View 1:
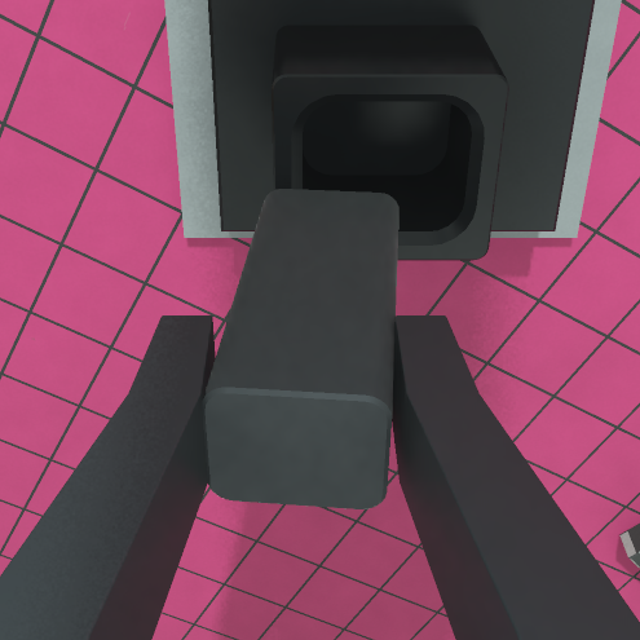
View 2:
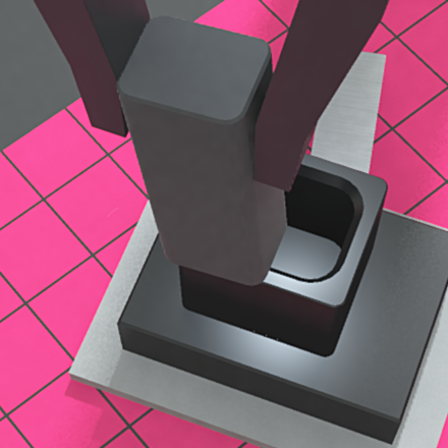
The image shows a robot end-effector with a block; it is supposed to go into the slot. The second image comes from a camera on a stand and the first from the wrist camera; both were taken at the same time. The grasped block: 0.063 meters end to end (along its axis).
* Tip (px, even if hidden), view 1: [330, 238]
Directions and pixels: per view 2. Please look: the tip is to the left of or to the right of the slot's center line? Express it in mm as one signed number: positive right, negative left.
-13
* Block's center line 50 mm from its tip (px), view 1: [305, 394]
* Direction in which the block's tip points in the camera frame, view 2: [0.08, 0.41, 0.91]
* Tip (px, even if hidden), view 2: [225, 238]
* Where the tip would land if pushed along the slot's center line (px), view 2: [225, 244]
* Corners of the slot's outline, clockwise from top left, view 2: [241, 151], [362, 191], [327, 282], [203, 240]
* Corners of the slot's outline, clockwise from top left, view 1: [302, 105], [477, 105], [462, 236], [302, 236]
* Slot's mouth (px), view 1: [385, 173]
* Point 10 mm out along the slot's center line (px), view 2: [285, 194]
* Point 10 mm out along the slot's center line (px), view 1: [390, 196]
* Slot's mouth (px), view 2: [283, 215]
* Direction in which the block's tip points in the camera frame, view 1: [0.10, -0.57, 0.81]
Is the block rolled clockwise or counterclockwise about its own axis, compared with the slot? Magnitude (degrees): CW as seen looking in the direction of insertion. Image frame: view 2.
0.0 deg
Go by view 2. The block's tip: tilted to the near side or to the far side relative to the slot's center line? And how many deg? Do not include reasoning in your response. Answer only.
Near side, 2.0 deg
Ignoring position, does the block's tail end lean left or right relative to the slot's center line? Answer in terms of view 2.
Left
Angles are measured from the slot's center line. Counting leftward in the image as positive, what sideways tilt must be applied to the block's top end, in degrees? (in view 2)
-5.2°
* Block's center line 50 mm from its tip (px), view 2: [201, 110]
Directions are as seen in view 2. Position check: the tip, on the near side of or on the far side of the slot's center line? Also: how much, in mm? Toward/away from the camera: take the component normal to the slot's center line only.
Near side, 8 mm
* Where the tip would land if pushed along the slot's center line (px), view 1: [330, 232]
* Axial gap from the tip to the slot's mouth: 3 mm
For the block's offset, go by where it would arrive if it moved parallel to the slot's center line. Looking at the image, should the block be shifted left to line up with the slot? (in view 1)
No
